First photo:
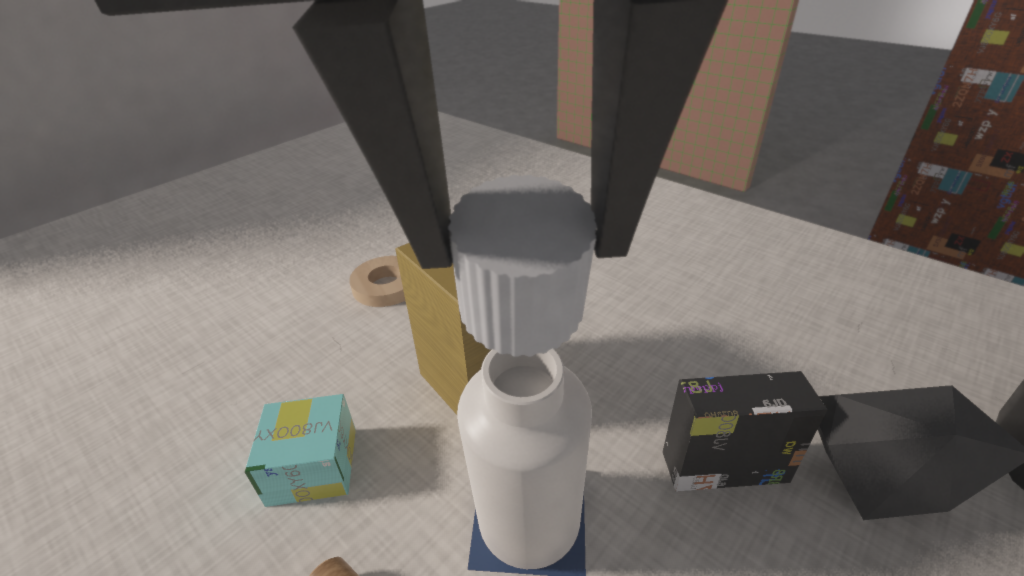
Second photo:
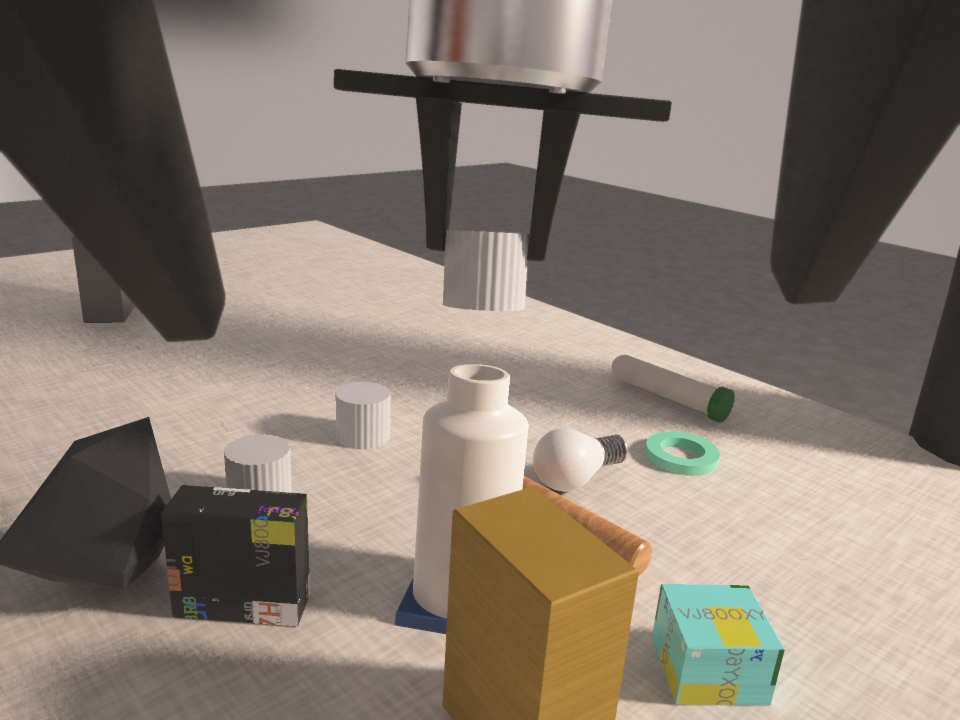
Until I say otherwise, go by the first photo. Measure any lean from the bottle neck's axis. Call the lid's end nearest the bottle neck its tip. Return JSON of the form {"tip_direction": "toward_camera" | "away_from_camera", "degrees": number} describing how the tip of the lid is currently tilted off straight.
{"tip_direction": "away_from_camera", "degrees": 6.9}
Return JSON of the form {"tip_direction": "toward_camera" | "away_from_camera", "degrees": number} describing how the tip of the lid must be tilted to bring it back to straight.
{"tip_direction": "toward_camera", "degrees": 6.9}
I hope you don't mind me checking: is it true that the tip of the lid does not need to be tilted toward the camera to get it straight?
No
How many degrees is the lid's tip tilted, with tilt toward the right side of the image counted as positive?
-2.0°
